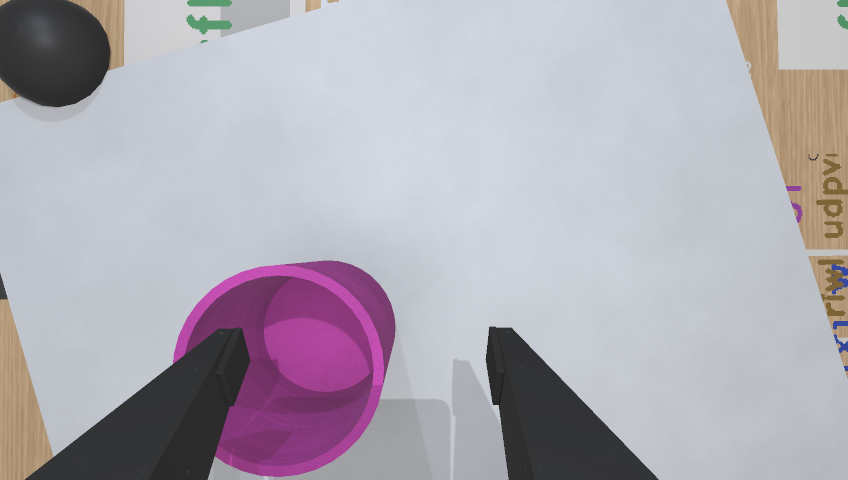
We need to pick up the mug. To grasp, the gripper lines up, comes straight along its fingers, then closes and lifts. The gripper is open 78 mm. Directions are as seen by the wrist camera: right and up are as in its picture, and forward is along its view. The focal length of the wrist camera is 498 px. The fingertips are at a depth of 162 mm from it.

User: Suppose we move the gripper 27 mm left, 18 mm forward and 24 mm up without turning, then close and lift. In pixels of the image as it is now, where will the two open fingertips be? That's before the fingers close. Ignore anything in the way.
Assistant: (188, 266) and (405, 266)

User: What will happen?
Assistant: It's held firmly, and lifts cleanly.
